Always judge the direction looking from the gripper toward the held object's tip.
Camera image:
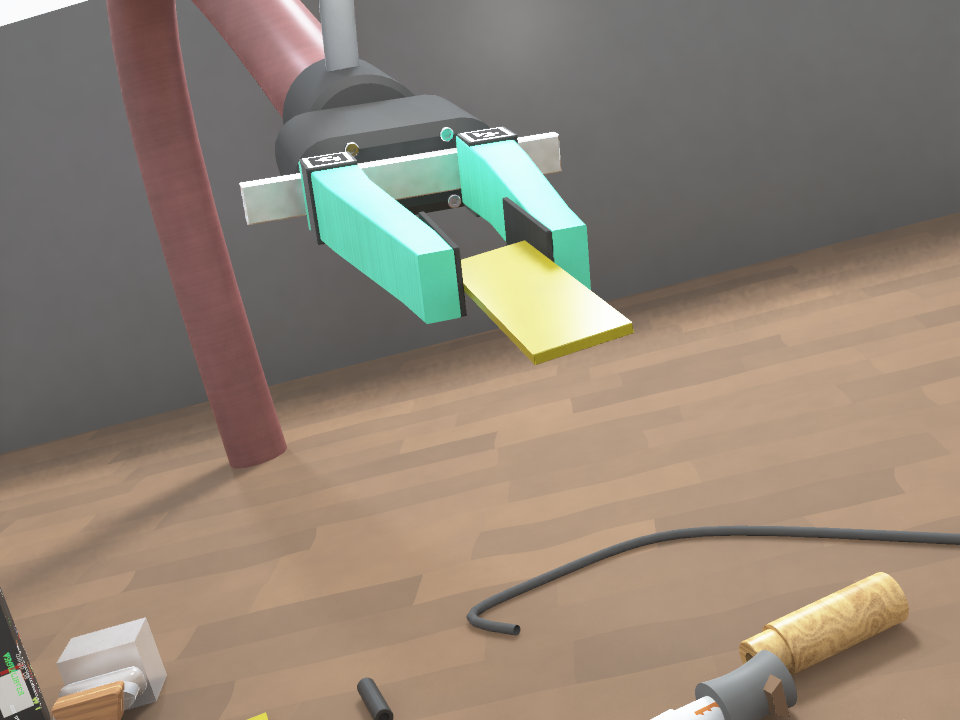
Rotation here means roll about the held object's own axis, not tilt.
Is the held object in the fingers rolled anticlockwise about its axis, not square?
No
